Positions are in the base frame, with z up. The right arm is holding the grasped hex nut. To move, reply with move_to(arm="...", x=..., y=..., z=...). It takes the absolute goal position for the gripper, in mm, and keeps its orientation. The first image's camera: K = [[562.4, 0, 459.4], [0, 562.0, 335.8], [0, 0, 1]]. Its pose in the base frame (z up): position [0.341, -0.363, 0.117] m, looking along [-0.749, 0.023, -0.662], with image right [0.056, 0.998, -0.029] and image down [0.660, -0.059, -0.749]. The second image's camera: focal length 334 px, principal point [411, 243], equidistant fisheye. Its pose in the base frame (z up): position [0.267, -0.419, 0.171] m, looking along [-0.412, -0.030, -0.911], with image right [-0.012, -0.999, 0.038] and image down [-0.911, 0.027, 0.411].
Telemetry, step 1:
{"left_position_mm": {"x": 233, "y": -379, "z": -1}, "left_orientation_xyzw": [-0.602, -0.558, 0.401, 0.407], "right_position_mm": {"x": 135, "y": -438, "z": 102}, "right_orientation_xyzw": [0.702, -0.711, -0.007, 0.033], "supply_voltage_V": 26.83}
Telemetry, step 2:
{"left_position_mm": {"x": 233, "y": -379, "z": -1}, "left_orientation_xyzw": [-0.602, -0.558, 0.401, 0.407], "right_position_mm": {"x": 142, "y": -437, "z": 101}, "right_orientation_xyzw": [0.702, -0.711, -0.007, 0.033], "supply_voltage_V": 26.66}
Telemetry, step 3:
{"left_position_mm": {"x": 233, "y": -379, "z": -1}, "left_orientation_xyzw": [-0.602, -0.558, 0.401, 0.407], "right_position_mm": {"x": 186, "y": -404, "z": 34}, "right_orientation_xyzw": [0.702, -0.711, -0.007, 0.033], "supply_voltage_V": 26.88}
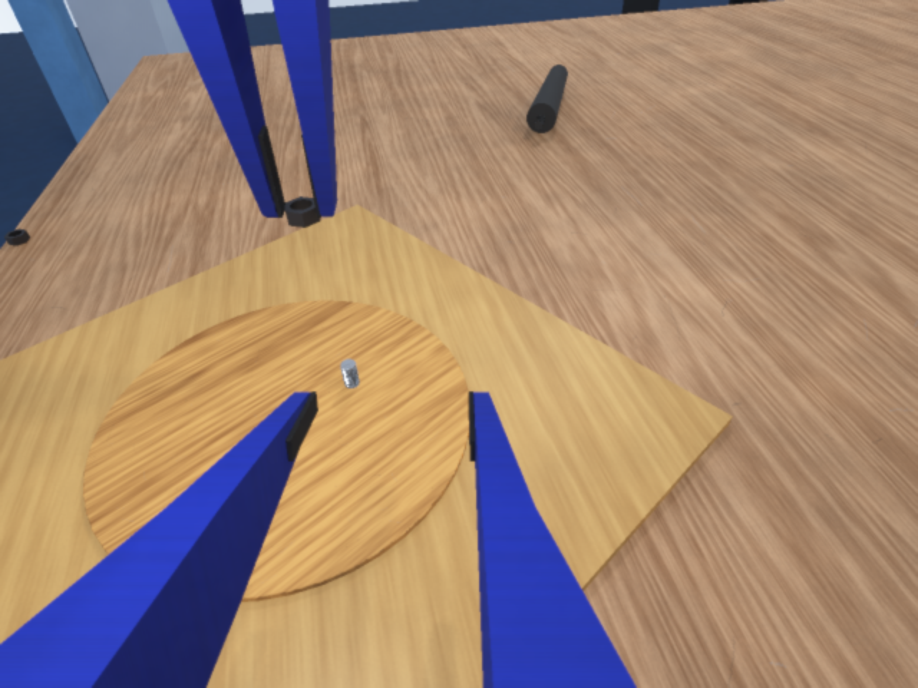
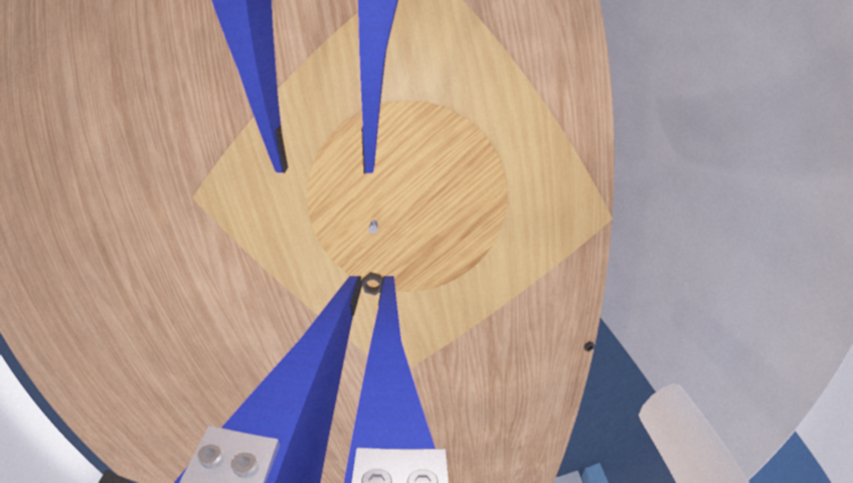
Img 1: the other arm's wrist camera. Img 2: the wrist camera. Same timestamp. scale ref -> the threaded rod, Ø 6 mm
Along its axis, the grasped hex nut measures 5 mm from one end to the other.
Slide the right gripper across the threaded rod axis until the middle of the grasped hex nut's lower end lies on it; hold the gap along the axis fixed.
move_to(arm="right", x=189, y=-400, z=34)
